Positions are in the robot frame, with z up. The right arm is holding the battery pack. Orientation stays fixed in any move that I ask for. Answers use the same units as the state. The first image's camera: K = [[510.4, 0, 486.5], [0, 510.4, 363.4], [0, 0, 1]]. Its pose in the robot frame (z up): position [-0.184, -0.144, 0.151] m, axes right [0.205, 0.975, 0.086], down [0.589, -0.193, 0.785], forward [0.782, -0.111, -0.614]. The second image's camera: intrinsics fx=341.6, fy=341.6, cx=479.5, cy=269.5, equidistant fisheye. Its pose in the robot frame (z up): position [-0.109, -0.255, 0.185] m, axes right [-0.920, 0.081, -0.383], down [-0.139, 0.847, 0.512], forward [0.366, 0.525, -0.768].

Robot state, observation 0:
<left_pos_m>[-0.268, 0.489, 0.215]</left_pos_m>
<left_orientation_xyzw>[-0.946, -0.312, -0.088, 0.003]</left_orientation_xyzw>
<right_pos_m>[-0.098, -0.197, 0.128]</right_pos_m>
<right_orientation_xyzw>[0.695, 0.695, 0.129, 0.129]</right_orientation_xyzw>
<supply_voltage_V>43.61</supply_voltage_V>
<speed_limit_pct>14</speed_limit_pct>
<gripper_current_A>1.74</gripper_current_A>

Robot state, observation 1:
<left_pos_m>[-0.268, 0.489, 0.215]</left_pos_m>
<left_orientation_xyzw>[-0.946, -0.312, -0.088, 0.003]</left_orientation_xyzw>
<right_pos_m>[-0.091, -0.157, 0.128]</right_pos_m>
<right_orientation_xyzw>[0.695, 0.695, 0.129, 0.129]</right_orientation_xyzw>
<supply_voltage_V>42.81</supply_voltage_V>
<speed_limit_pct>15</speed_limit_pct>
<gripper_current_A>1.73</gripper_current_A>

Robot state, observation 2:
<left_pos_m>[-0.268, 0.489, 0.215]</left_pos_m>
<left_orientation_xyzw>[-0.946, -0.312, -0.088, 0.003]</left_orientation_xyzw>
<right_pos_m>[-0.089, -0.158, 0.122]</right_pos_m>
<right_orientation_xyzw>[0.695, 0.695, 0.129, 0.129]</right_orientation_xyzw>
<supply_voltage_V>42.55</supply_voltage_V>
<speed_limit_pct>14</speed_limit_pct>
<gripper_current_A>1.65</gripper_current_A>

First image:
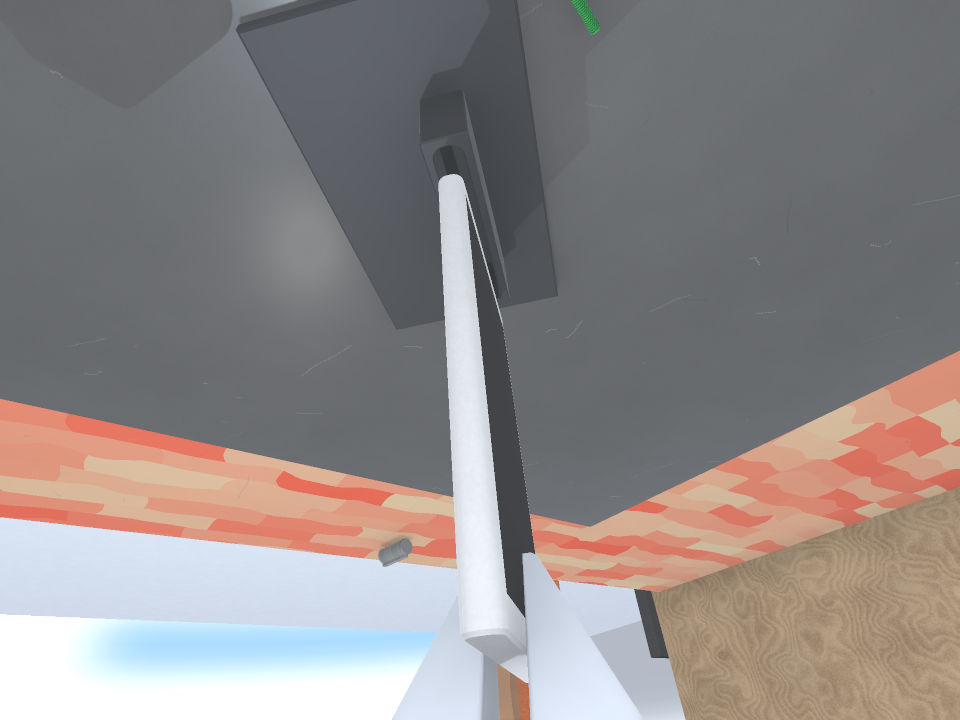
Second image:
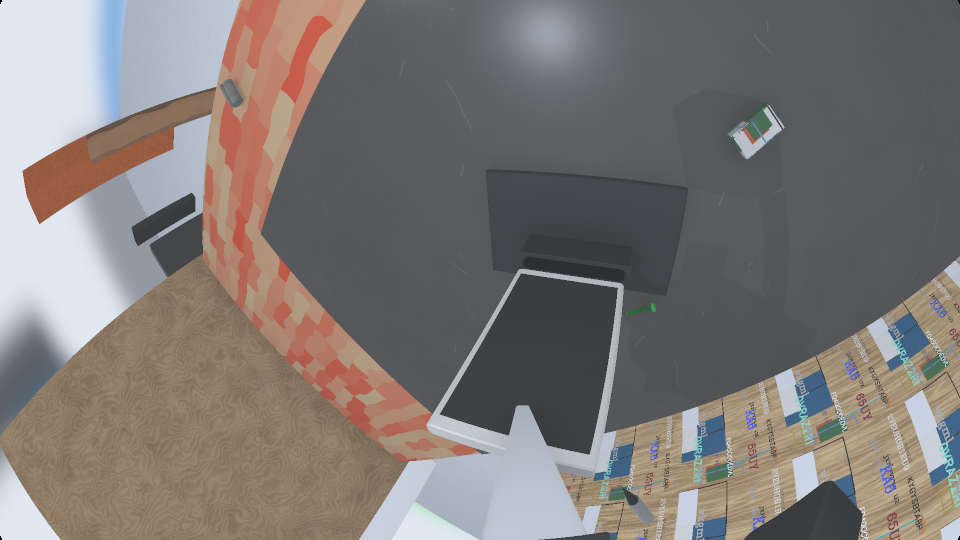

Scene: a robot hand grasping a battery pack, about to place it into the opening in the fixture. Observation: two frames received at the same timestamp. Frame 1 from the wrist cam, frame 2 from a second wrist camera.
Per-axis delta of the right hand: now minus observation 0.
[0.009, 0.039, -0.006]
